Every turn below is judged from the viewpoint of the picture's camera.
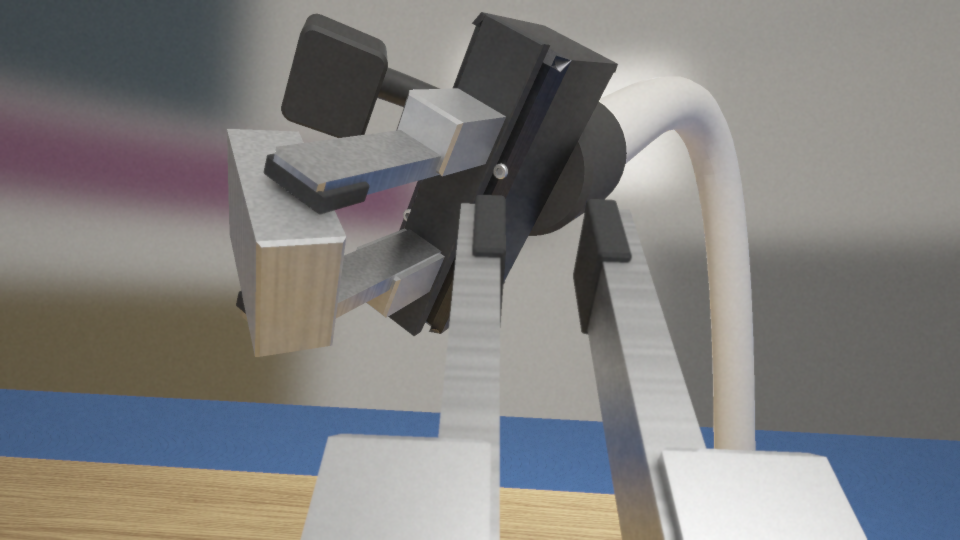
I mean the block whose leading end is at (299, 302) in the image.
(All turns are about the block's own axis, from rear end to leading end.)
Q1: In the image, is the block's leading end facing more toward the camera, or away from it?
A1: Toward
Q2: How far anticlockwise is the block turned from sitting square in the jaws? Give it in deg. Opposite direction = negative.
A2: 9
